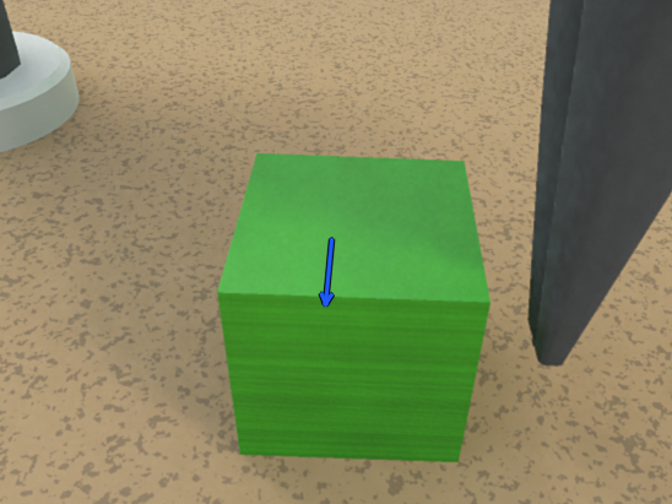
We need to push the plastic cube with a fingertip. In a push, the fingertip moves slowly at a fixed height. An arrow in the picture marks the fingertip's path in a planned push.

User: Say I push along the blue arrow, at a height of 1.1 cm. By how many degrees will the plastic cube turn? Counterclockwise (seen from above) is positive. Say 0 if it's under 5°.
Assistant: 13
